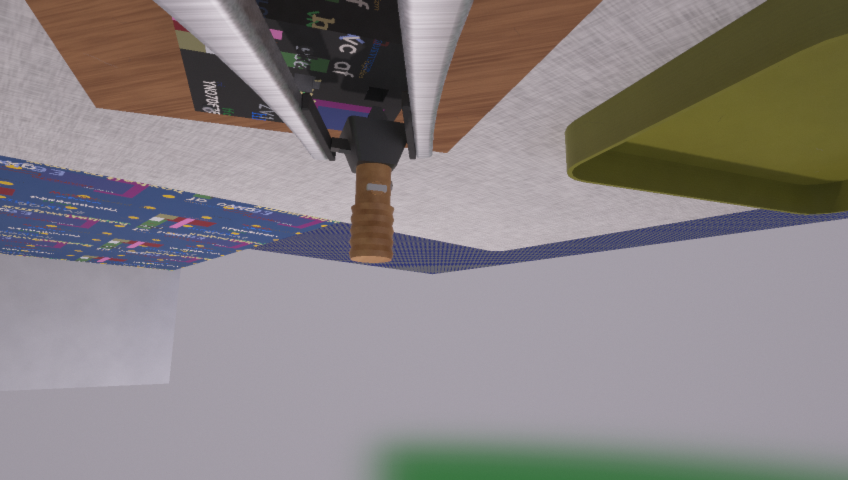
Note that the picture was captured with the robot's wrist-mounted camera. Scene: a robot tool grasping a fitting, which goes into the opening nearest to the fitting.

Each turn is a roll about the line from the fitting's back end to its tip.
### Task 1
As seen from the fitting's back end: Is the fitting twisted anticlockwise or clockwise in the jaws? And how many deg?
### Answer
20° clockwise
